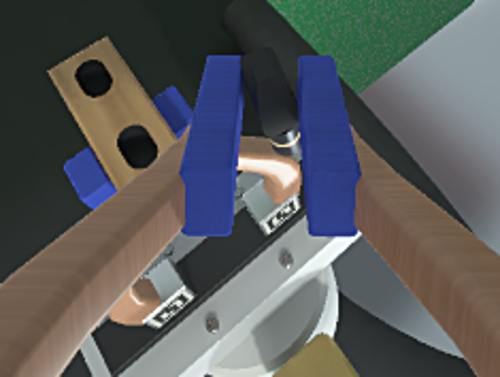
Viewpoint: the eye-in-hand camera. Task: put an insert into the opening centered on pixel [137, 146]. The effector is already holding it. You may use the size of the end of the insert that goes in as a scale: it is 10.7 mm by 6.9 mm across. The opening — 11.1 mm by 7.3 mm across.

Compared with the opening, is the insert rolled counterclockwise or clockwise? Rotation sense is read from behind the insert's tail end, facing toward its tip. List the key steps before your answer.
Across its tip, its midline runs from [270, 139] to [298, 128]
Matched to the opening, that would run from [272, 143] to [296, 124]
So it's rolled about 17° clockwise
Final answer: clockwise

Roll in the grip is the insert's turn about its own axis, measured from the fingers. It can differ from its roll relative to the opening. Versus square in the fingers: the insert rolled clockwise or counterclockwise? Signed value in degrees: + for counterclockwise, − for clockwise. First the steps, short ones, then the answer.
Across its tip, its midline runs from [270, 139] to [298, 128]
Square in the fingers, that would run from [269, 134] to [299, 133]
So it's rolled about 20° counterclockwise
Final answer: 20

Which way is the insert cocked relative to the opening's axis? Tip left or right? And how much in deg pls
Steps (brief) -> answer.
Tip at [284, 133]
30 mm back along its center line: [261, 67]
If it were straight, that would be at [279, 61]
The difference has a component of 18.0 px left
At about 5.4 px/mm, that's 18.0 / 5.4 = 3.3 mm
Its tail end leans asin(3.3 / 30) = 6° that way, so its tip points right
Final answer: right, 6 deg

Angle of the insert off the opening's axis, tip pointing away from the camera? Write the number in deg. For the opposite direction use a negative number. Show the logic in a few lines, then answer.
Tip at [284, 133]
30 mm back along its center line: [261, 67]
If it were straight, that would be at [279, 61]
The difference has a component of 0.1 px farther from the camera
At about 4.77 px/mm, that's 0.1 / 4.77 = 0.0 mm
Its tail end leans asin(0.0 / 30) = 0° that way
Final answer: 0

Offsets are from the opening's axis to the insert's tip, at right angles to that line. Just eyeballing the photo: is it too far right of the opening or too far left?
It's too far right.

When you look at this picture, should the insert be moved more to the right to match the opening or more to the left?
left

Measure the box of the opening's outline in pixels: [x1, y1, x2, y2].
[116, 124, 158, 169]

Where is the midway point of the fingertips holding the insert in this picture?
[270, 80]

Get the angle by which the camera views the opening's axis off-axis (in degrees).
28 deg

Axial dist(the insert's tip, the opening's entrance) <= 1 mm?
yes

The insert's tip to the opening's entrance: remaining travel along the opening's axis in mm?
0.5 mm

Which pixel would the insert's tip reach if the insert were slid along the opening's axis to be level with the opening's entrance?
[284, 134]
